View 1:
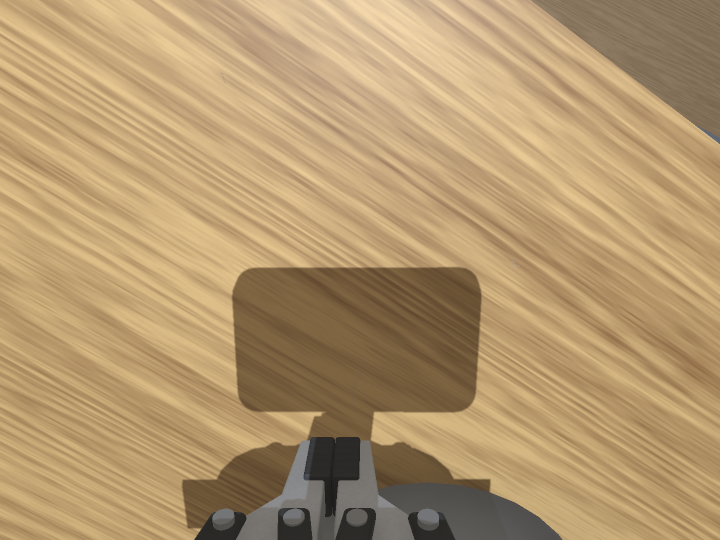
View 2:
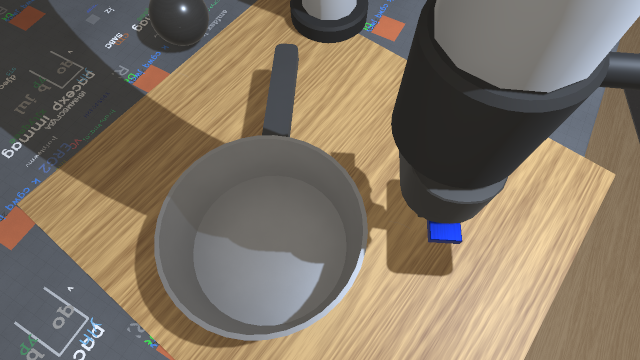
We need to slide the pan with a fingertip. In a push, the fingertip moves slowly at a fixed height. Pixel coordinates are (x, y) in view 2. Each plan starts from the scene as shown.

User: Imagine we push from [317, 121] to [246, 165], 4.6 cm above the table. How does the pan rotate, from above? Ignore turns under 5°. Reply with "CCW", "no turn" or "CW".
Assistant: CCW

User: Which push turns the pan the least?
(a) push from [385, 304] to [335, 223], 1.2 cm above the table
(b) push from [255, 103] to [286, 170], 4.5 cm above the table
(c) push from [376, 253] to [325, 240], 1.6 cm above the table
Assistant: (c)

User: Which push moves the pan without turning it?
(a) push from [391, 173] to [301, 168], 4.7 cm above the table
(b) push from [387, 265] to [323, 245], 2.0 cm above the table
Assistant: (b)

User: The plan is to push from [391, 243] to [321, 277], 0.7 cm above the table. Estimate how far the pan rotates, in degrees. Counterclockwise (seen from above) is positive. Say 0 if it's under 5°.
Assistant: -15
